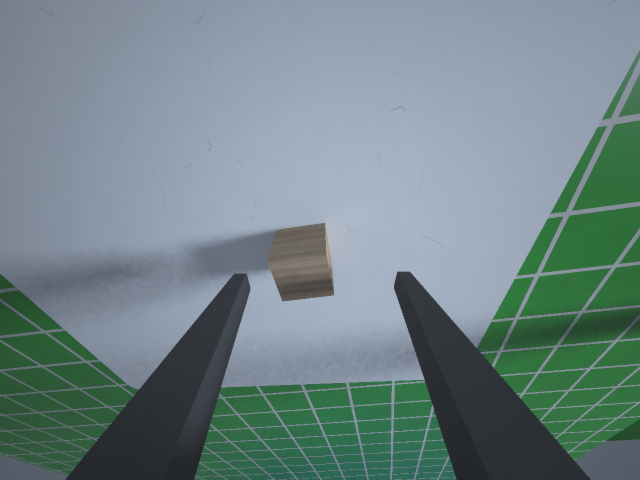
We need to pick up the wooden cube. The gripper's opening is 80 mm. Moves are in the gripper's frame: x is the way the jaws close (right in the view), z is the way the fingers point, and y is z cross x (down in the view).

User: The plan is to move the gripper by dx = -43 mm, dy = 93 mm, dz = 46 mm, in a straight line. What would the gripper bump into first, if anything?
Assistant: The table
